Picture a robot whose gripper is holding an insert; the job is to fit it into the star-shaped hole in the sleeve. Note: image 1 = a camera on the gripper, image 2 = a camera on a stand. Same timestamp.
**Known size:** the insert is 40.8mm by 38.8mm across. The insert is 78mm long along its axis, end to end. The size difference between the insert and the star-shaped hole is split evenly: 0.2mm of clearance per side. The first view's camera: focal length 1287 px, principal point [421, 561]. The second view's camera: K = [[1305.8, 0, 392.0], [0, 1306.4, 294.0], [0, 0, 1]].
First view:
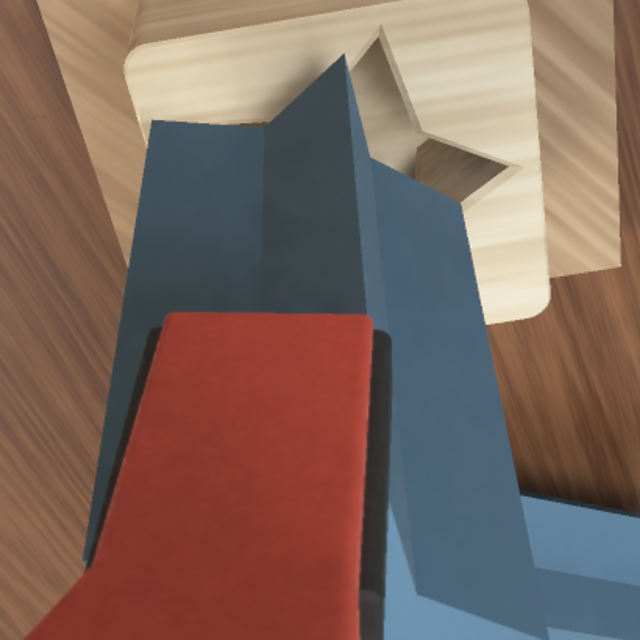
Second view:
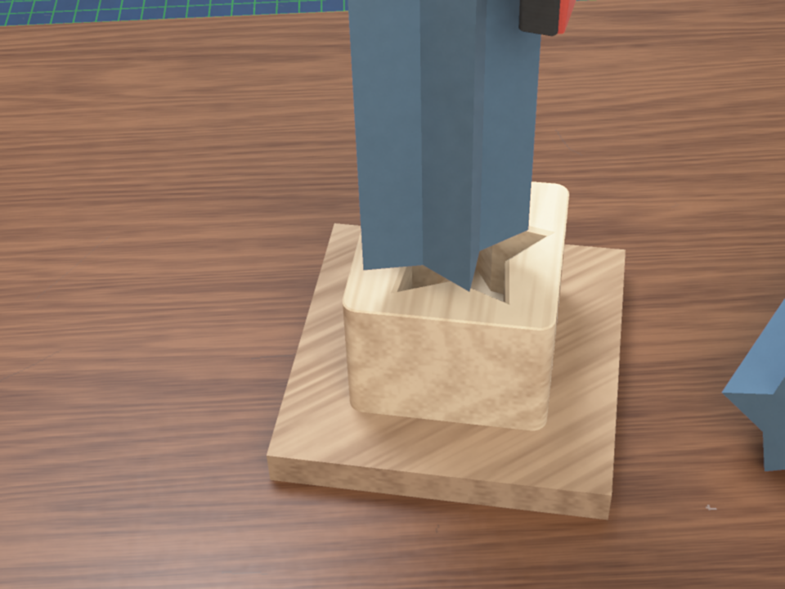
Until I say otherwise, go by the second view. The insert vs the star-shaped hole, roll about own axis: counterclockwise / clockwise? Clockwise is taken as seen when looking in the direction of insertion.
clockwise
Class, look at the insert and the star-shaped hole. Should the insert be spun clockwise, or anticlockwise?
anticlockwise
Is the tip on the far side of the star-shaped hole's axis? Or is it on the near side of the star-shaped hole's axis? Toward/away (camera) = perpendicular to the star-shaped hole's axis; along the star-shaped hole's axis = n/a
near side
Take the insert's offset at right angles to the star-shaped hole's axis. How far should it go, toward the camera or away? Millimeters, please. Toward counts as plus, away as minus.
-6 mm
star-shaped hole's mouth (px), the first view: [354, 195]
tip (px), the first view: [298, 208]
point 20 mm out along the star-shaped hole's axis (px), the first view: [360, 272]
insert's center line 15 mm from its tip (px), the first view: [299, 269]
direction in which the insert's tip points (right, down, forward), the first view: [-0.08, -0.70, 0.71]
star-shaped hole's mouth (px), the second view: [460, 243]
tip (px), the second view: [437, 231]
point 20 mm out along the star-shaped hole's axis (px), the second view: [461, 180]
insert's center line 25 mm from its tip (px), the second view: [437, 148]
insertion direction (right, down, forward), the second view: [0.03, 0.71, 0.70]
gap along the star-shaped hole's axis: 10 mm
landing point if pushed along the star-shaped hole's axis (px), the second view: [437, 261]
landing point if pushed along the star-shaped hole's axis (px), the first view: [297, 173]
